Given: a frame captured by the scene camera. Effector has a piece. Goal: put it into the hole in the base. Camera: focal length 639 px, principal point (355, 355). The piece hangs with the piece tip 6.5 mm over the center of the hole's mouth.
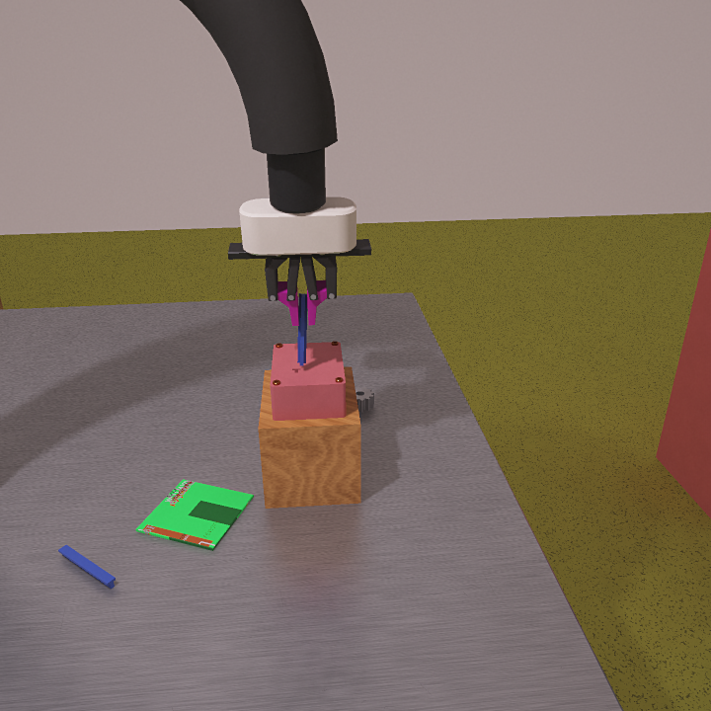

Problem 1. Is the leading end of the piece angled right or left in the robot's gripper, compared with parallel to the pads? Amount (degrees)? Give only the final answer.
left, 4 degrees

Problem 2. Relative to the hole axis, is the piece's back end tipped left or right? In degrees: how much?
right, 4 degrees

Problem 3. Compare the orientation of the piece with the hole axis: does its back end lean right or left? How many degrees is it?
right, 4 degrees

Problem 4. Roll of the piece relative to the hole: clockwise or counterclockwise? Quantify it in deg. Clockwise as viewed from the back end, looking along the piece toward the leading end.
Can't tell exactly from this view: somewhere between 23 degrees clockwise and 32 degrees counterclockwise. I'd look again from closer, or from another side.
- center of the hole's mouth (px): (296, 370)
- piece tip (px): (301, 363)
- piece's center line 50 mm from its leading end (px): (302, 311)
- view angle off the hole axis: 63 degrees
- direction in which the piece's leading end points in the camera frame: [-0.06, 0.90, 0.44]
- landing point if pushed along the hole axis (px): (302, 370)
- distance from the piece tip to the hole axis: 4.9 mm
